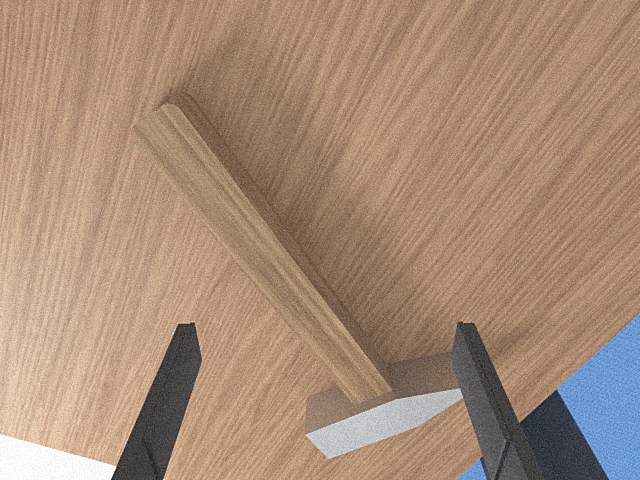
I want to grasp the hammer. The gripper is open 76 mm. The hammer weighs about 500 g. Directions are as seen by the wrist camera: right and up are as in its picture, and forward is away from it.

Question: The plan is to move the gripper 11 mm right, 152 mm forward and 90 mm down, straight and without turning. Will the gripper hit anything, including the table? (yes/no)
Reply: yes

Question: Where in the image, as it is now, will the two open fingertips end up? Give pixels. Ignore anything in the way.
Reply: [280, 425] and [398, 425]

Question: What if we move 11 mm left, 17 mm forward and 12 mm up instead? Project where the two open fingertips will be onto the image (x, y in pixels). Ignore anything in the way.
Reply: [178, 295] and [404, 294]

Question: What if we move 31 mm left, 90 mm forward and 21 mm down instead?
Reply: [186, 341] and [336, 341]
